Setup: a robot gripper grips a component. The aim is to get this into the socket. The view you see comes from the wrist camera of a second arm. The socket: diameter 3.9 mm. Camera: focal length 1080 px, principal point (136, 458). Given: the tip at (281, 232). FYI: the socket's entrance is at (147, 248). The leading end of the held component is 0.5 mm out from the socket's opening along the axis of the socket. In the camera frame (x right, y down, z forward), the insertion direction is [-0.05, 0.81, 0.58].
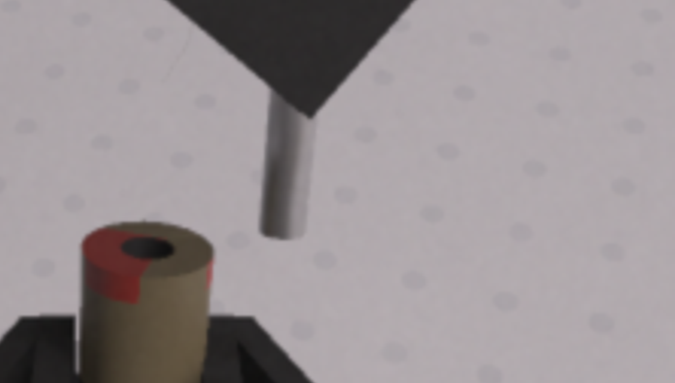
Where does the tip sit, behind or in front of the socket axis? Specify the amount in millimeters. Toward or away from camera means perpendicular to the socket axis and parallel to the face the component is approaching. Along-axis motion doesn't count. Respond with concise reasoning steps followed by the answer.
Tip at (281, 232), socket at (147, 248)
Gap along the axis ≈ 0.5 mm
Pushed straight in, it lands at (281, 239)
Its miss has a component of 20.0 px away from the viewer
Scale that way ≈ 5.73 px/mm
Offset = 20.0 / 5.73 = 3.5 mm
Answer: 3.5 mm behind

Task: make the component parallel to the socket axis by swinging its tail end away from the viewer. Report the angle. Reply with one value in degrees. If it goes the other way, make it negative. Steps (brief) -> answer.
If it were straight, the component would be seen about 67° from end-on
It's seen about 72° from end-on
Its tail end leans 72 - 67 = 5° away from the viewer, so its tip points toward the viewer
Answer: -5

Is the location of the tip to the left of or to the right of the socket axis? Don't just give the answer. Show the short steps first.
Tip at (281, 232), socket at (147, 248)
Gap along the axis ≈ 0.5 mm
Pushed straight in, it lands at (281, 239)
Its miss has a component of 131.8 px to the right
Scale that way ≈ 13.84 px/mm
Offset = 131.8 / 13.84 = 9.5 mm
Answer: right

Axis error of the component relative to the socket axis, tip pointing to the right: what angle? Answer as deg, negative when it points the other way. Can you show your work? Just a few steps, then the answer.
Tip at (281, 232)
10 mm back along its center line: (295, 90)
If it were straight, that would be at (300, 94)
The difference has a component of 4.5 px to the left
At about 14.76 px/mm, that's 4.5 / 14.76 = 0.3 mm
Its tail end leans asin(0.3 / 10) = 2° that way, so its tip points to the right
Answer: +2
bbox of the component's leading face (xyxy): [258, 224, 306, 240]
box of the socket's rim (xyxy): [120, 236, 175, 260]
